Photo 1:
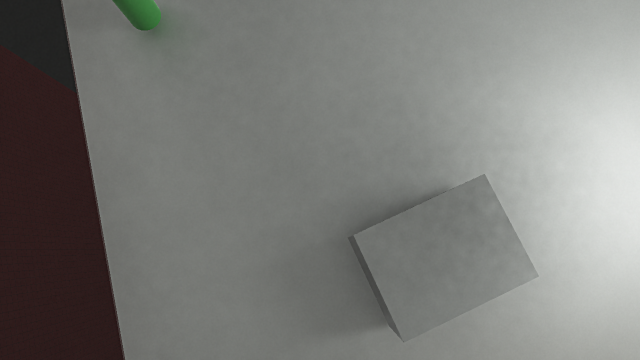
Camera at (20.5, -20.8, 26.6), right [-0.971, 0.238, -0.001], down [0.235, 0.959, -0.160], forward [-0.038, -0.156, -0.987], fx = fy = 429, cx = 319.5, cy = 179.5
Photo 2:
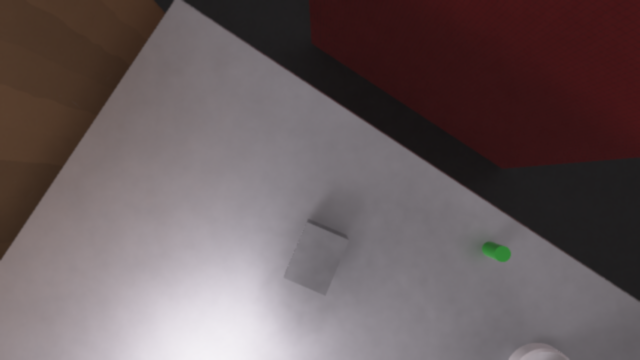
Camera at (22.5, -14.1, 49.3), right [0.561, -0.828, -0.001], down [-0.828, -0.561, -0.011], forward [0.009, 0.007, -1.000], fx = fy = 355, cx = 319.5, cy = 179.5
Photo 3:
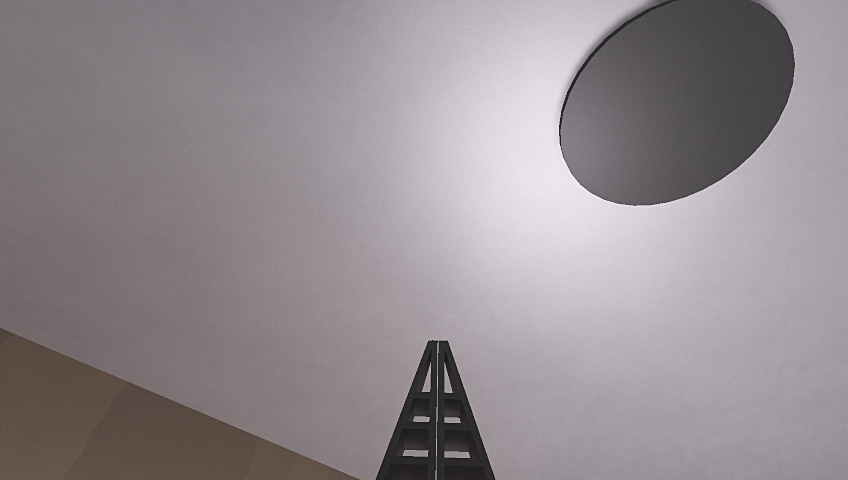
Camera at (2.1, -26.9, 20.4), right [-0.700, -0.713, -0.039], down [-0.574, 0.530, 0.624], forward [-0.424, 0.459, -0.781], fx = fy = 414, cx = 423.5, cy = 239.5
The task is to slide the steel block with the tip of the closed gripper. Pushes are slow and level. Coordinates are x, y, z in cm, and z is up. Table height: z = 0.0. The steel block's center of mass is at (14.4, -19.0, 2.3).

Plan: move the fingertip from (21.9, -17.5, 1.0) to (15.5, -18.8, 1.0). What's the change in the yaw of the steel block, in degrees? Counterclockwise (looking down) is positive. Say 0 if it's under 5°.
0
